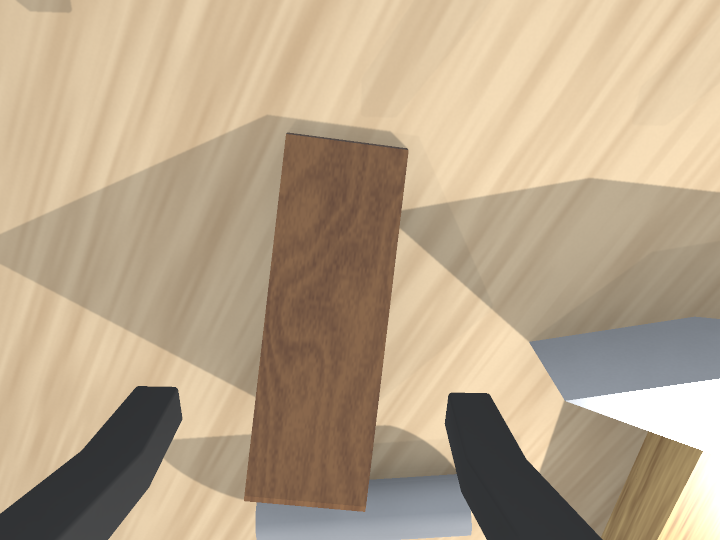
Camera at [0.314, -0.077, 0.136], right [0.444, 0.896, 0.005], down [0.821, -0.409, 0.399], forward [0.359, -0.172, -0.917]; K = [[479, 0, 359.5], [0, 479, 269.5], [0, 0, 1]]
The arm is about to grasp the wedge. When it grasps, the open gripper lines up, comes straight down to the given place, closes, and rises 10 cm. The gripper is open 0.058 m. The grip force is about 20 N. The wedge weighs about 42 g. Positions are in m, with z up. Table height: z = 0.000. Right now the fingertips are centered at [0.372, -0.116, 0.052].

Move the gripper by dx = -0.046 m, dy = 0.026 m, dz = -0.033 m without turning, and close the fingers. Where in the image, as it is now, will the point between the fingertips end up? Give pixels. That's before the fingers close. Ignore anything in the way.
[327, 135]

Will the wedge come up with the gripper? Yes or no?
No

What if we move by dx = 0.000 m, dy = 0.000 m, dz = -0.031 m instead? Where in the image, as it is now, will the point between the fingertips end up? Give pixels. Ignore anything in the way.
[323, 332]

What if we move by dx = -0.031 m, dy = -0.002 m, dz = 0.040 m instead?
[143, 448]

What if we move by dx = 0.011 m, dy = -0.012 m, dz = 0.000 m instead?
[291, 460]

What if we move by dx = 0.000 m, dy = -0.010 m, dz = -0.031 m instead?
[292, 346]

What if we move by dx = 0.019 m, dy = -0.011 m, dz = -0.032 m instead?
[322, 396]

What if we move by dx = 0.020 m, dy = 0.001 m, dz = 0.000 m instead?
[359, 466]
